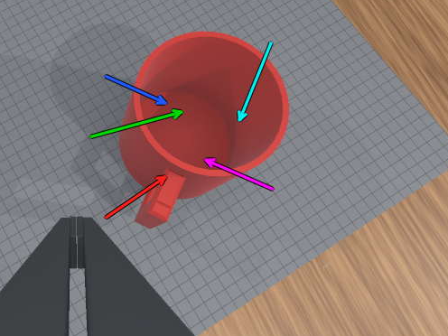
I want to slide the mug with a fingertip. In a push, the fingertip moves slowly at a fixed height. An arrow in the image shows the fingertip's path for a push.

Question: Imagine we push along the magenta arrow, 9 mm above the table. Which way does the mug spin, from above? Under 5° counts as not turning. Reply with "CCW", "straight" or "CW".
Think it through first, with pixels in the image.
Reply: The push goes from (272, 188) to (206, 160).
In the image, it goes mostly left.
The center of mass is at (184, 134). Projected to the push's height, it's at (175, 145).
The push's line passes through the center of mass.
Pushing left, through the center of mass, slides it with almost no turn.
Answer: straight
